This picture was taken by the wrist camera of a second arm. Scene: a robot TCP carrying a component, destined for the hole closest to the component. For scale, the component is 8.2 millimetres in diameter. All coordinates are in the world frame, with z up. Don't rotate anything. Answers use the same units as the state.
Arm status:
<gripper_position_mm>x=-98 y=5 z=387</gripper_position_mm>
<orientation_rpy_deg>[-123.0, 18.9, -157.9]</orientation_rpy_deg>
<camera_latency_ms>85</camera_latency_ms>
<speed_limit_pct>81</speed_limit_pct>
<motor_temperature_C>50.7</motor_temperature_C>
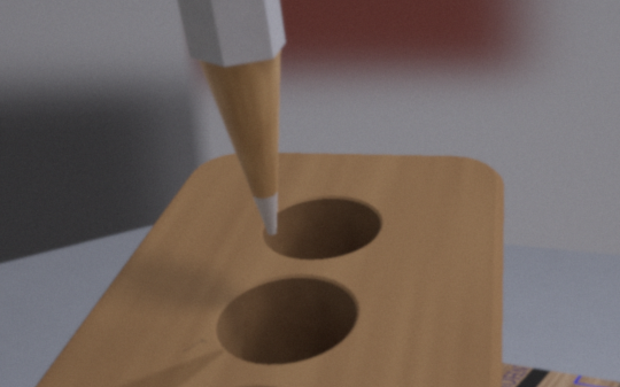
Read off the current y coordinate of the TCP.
5
